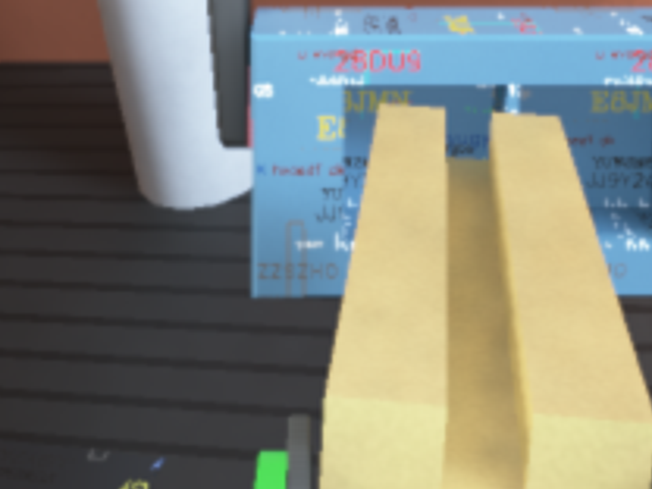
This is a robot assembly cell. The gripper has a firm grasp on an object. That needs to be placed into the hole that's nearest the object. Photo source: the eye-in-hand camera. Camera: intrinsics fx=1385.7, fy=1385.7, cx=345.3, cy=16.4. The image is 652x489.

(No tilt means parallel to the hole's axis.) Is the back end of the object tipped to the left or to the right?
left
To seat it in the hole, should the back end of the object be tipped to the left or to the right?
right
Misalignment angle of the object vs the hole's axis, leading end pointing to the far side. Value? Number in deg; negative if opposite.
2
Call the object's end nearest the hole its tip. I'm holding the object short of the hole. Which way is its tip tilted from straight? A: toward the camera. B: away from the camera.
B
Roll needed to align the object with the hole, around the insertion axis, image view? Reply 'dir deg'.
ccw 3
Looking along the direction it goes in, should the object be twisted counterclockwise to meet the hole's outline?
Yes.
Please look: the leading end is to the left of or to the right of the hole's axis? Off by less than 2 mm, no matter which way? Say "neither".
Right
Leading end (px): [462, 195]
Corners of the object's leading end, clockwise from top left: [379, 103], [558, 116], [543, 286], [368, 272]
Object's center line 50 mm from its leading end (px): [467, 310]
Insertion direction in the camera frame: [-0.02, -0.19, 0.98]
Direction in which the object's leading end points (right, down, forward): [0.07, -0.18, 0.98]
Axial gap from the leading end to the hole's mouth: 27.4 mm
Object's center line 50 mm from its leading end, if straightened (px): [500, 313]
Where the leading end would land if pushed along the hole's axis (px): [447, 149]
